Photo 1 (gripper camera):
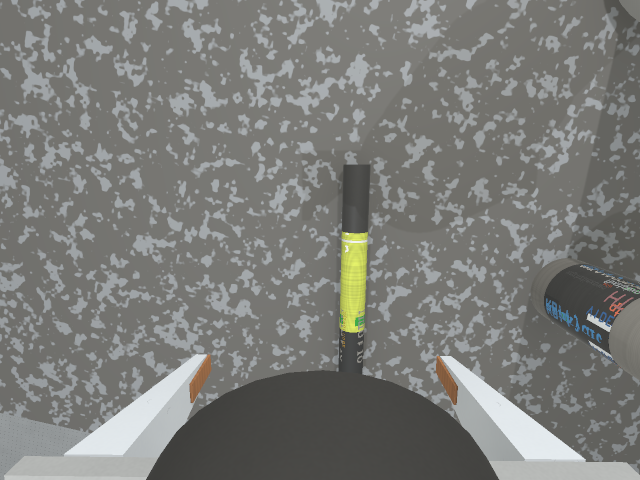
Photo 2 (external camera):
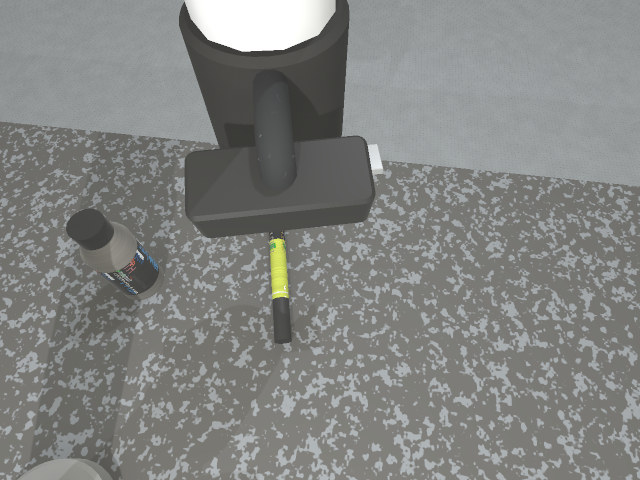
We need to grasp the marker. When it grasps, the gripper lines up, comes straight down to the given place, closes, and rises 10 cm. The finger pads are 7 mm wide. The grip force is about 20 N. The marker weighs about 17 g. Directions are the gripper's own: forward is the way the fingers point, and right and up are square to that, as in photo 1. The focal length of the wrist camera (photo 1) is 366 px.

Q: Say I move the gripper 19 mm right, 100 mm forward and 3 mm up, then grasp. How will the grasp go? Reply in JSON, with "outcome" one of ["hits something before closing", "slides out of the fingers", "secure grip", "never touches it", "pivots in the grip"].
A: {"outcome": "secure grip"}
